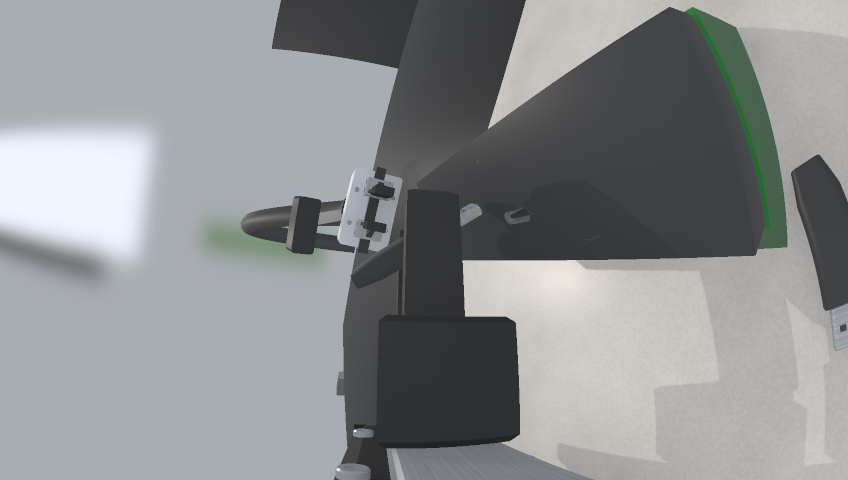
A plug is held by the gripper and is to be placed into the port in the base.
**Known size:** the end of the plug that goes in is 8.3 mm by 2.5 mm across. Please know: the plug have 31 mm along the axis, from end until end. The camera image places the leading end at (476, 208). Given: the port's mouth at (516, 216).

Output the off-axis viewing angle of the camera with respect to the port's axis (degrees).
55.6 degrees
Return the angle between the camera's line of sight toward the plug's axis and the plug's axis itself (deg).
80.4 degrees
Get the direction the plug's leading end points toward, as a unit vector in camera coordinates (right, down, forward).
[0.86, -0.51, -0.03]
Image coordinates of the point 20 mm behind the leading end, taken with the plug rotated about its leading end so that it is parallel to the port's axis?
(397, 246)
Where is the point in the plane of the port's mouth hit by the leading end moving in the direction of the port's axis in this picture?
(486, 203)
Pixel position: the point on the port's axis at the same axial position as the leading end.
(506, 222)
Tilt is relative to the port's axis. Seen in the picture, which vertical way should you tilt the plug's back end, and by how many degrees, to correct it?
Up, 4.1°
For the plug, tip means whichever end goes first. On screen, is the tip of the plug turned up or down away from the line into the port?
up
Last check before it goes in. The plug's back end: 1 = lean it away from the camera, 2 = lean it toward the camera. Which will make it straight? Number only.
2
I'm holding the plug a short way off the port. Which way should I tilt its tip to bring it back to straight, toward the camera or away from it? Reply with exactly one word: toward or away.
away
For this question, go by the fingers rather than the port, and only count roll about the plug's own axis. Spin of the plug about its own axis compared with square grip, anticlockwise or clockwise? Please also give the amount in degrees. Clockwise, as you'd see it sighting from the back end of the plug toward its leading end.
clockwise, 27.0 degrees
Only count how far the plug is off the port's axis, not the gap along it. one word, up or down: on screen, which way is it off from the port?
up
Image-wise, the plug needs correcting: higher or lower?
Lower
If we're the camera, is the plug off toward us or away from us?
away from us
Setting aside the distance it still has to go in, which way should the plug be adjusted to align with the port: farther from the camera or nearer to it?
Nearer
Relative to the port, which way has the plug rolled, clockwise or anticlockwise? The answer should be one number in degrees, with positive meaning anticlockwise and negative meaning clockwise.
-3.7
